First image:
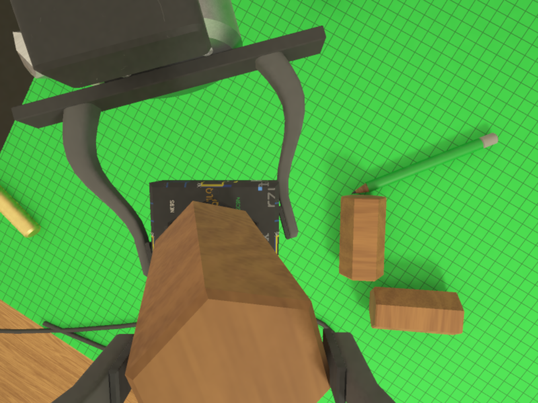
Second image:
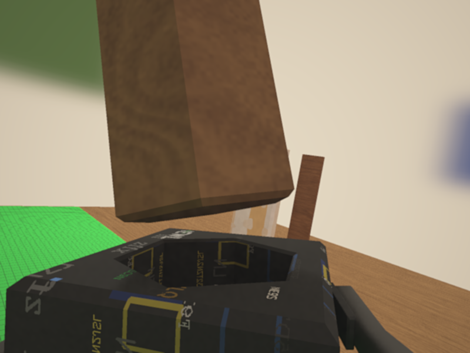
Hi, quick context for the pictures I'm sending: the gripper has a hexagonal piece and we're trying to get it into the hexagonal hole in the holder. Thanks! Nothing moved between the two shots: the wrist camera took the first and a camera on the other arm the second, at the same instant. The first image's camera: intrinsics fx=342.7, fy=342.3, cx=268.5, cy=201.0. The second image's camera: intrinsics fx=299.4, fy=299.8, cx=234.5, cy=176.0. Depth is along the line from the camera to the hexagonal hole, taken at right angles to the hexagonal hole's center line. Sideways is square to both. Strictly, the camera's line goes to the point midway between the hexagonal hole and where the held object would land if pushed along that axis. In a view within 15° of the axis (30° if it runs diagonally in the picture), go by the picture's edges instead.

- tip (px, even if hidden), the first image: (209, 248)
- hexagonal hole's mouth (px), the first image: (213, 247)
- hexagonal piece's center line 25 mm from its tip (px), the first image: (215, 277)
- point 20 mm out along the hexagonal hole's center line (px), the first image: (205, 262)
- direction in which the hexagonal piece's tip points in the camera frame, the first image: [-0.24, -0.21, 0.95]
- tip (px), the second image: (210, 211)
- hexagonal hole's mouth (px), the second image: (212, 255)
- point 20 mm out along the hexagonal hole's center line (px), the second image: (215, 165)
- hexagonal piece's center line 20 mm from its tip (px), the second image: (198, 122)
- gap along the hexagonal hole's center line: 10 mm
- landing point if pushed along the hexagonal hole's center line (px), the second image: (208, 258)
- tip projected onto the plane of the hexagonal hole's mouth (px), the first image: (213, 241)
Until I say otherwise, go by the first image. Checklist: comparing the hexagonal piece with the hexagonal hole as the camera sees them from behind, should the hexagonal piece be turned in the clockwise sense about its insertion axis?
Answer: Yes
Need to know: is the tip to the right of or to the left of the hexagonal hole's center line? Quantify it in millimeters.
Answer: 1 mm left
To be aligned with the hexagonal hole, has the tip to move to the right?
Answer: yes
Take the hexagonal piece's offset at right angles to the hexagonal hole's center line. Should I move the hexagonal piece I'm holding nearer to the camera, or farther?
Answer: I should move it farther.
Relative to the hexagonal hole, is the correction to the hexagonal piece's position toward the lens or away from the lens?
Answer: Away from the lens
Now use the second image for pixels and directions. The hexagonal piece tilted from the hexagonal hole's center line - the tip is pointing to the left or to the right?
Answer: right
